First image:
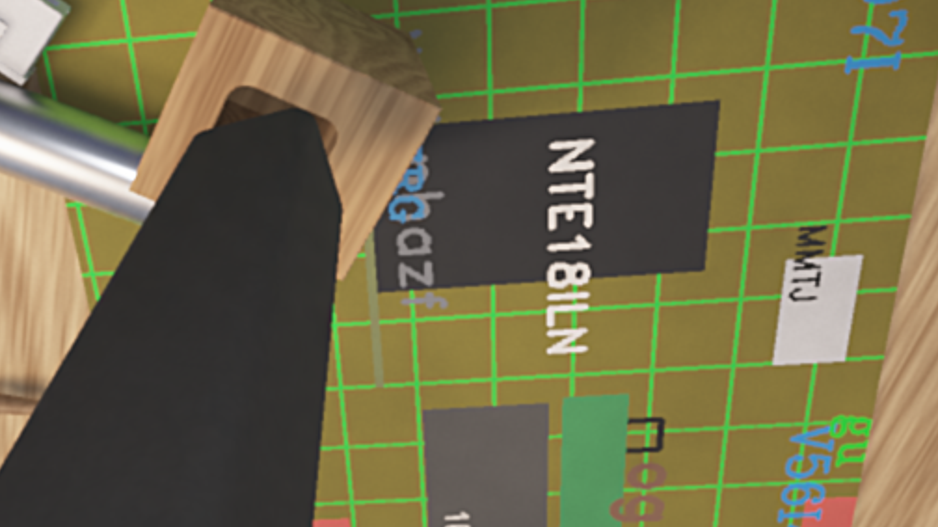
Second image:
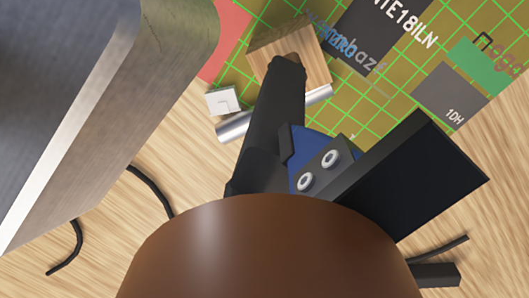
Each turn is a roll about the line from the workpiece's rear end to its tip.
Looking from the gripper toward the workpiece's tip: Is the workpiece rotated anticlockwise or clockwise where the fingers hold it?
anticlockwise
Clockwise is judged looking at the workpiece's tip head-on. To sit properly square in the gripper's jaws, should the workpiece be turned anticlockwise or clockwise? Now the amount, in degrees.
anticlockwise, 18°
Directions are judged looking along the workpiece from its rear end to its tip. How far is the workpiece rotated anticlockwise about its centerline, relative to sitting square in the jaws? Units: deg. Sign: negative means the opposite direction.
18
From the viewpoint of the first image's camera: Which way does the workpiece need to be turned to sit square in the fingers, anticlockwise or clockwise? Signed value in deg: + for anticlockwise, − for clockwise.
-18
